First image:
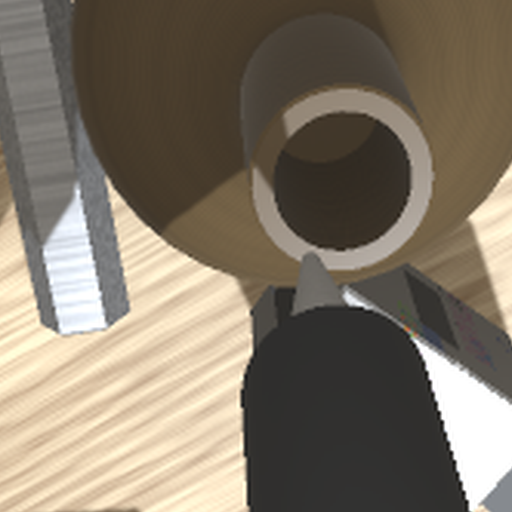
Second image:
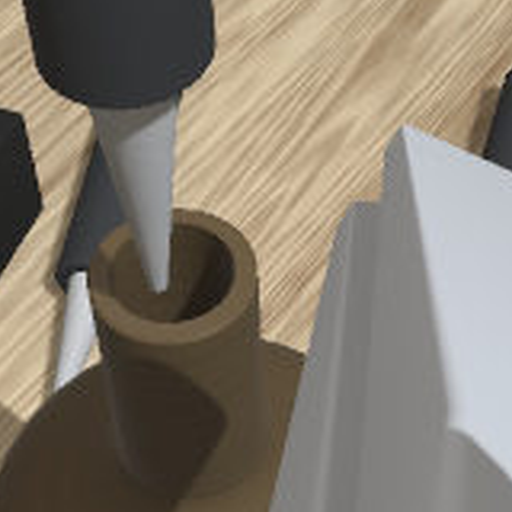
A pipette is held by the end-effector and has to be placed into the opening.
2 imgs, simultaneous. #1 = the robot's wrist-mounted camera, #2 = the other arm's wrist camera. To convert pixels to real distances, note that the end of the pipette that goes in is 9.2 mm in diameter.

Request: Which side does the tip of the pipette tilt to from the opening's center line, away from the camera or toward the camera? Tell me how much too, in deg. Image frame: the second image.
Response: 0°
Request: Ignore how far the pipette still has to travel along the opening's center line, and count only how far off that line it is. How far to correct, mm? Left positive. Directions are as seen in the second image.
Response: -1.6 mm
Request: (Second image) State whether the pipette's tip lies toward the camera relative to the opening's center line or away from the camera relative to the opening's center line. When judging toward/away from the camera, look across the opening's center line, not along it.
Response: Toward
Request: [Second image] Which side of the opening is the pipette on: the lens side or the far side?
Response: the lens side
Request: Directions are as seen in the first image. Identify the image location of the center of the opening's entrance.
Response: (342, 182)
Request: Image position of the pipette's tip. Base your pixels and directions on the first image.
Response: (310, 261)
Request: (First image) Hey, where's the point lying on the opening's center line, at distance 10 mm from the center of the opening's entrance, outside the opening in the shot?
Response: (350, 213)
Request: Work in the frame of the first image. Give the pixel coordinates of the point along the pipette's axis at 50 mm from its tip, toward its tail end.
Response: (351, 484)
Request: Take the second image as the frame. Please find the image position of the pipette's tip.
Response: (158, 284)
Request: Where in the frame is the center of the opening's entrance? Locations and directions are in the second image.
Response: (172, 271)
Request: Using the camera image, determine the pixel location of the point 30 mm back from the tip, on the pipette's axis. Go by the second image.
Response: (129, 74)
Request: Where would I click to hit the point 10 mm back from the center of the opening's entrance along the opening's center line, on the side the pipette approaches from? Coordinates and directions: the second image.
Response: (164, 212)
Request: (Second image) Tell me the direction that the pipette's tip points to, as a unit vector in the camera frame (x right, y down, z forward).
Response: [0.00, 0.65, 0.76]
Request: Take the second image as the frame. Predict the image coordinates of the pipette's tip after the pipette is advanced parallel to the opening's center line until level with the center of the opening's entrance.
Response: (163, 321)
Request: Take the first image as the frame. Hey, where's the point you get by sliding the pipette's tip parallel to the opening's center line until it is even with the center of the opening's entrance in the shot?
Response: (307, 240)
